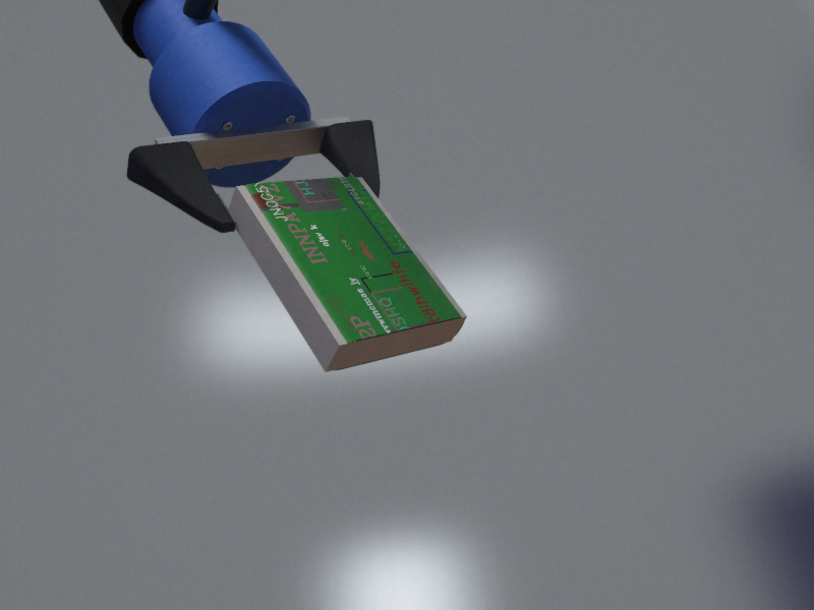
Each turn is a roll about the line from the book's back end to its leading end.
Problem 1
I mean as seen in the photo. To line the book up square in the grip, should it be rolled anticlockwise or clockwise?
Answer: anticlockwise
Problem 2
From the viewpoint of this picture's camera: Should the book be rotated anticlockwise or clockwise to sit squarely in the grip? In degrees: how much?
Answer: anticlockwise, 6°
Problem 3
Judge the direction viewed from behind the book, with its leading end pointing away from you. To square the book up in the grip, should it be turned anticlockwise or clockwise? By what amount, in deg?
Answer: clockwise, 6°
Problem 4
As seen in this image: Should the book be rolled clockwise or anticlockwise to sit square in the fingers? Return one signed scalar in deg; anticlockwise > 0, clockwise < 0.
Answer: 6
